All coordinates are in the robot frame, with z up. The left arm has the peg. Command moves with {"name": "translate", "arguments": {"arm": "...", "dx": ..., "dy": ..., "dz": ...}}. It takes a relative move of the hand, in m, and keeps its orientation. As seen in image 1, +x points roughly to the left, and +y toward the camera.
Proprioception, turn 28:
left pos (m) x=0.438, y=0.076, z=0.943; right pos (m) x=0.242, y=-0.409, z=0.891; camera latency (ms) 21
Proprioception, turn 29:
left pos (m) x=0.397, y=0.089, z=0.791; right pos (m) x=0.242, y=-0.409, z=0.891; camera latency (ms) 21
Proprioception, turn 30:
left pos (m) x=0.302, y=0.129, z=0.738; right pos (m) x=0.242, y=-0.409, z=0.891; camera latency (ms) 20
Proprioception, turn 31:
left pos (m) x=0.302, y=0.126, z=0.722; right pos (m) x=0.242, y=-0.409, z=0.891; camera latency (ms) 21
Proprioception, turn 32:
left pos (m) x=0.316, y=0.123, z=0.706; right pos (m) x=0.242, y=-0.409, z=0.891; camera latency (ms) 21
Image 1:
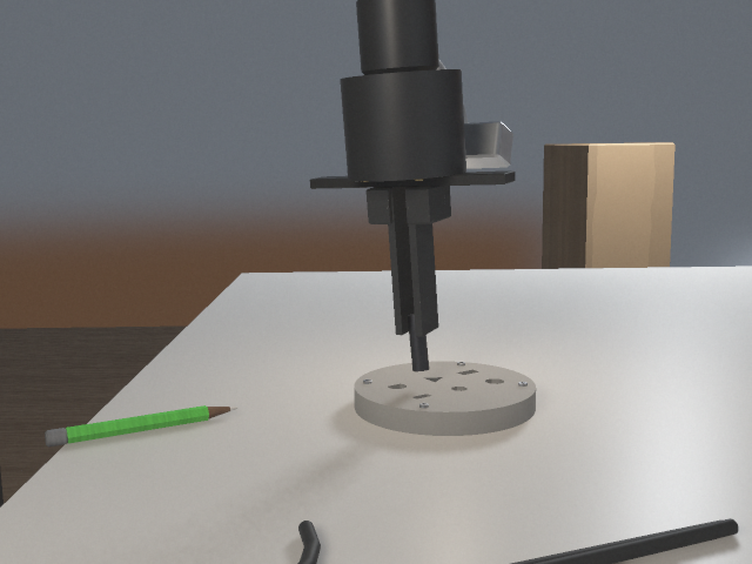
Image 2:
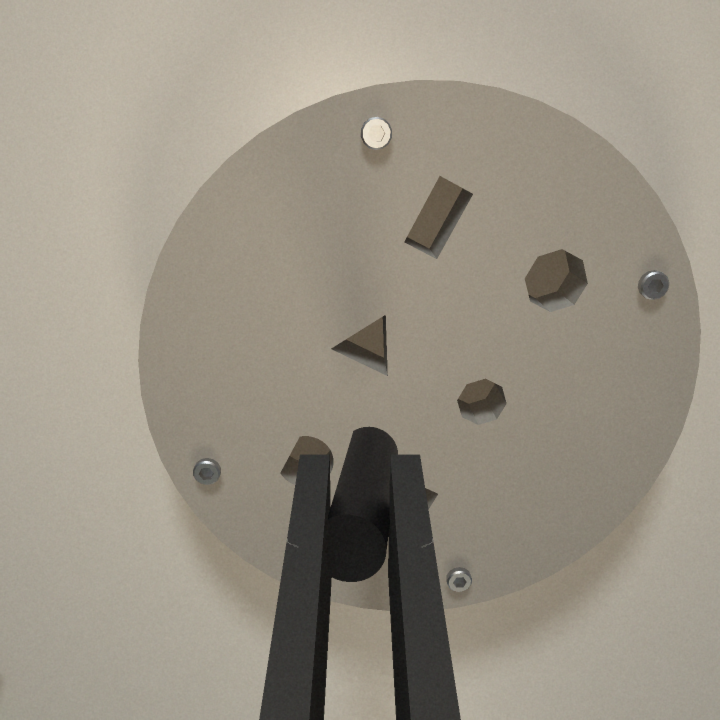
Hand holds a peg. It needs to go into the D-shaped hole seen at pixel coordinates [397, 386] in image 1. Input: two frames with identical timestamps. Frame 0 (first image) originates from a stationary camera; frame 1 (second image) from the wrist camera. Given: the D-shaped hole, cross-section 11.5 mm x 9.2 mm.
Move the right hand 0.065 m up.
{"name": "translate", "arguments": {"arm": "right", "dx": 0.000, "dy": 0.000, "dz": 0.065}}
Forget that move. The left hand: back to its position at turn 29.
{"name": "translate", "arguments": {"arm": "left", "dx": 0.081, "dy": -0.034, "dz": 0.085}}
